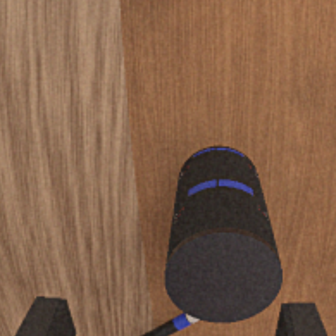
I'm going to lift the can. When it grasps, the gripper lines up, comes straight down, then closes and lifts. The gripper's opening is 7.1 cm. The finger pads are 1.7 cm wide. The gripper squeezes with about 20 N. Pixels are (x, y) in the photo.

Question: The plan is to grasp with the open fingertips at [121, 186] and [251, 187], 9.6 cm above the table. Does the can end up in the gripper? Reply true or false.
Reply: false
